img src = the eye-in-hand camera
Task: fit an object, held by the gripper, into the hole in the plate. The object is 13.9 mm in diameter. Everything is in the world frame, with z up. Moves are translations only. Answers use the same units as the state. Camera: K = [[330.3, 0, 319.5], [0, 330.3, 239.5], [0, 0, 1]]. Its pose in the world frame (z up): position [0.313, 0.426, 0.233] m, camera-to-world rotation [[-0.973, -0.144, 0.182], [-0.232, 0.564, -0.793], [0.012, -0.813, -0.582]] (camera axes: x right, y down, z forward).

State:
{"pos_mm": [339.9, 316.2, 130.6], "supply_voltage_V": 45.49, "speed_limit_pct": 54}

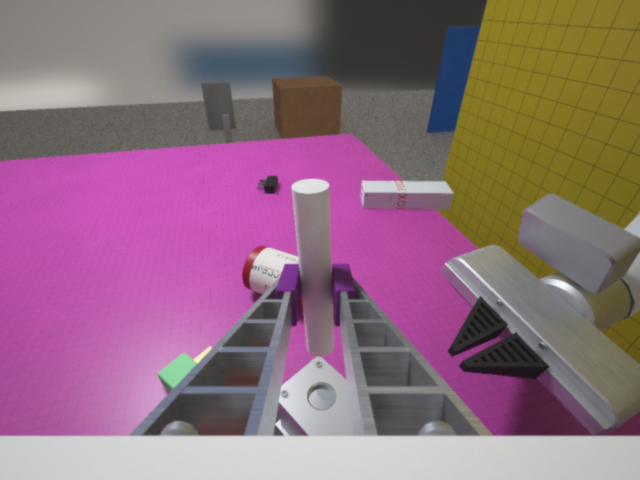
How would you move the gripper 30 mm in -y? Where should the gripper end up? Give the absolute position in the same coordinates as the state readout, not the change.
[339.9, 286.2, 130.6]

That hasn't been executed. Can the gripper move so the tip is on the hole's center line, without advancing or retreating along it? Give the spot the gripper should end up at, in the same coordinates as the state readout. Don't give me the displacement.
[338.3, 317.4, 130.6]

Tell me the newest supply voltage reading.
45.49 V
